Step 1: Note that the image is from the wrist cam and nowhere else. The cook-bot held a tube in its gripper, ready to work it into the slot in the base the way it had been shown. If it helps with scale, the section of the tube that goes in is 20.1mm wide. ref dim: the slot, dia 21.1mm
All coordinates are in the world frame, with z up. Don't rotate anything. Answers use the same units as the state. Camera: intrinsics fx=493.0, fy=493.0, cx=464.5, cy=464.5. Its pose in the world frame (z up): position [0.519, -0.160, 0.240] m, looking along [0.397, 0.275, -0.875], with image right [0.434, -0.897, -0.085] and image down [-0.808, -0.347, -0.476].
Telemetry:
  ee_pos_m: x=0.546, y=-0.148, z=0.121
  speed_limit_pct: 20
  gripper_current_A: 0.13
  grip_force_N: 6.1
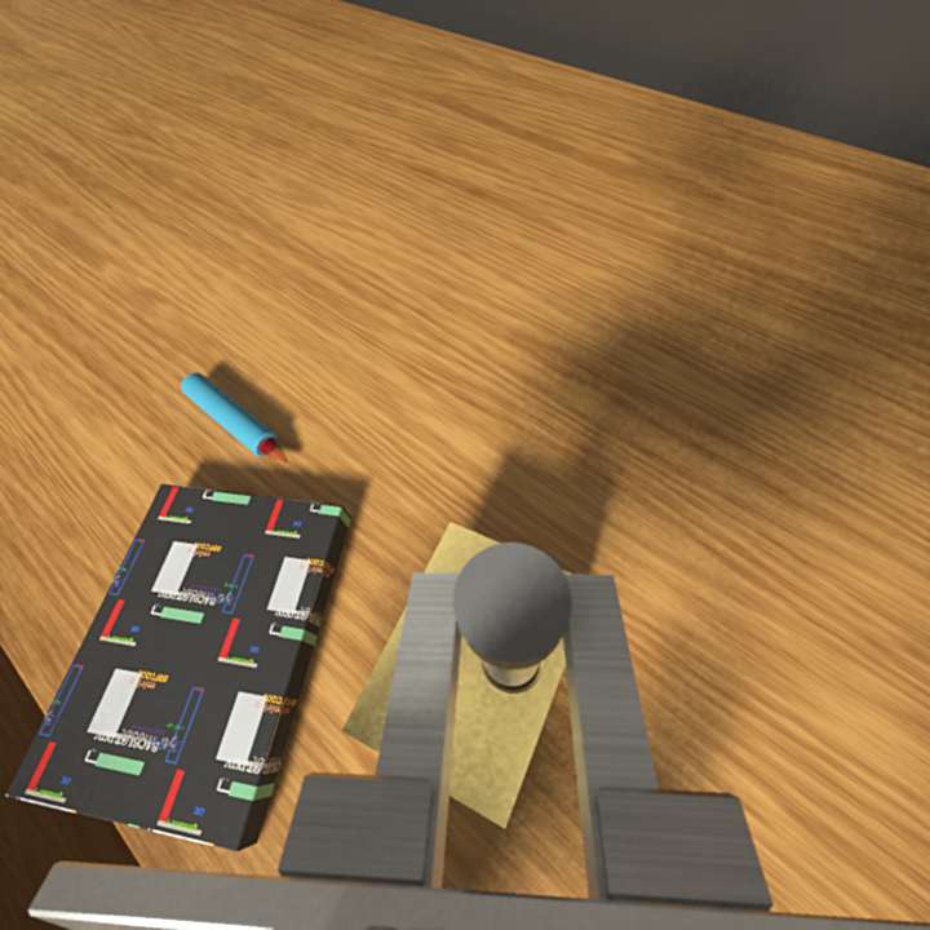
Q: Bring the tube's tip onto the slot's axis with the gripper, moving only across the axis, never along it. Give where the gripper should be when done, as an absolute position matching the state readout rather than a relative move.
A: x=0.547, y=-0.148, z=0.121
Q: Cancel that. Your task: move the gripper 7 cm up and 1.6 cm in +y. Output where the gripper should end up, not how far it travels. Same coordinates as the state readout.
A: x=0.546, y=-0.132, z=0.191
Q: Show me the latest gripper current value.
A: 0.13 A
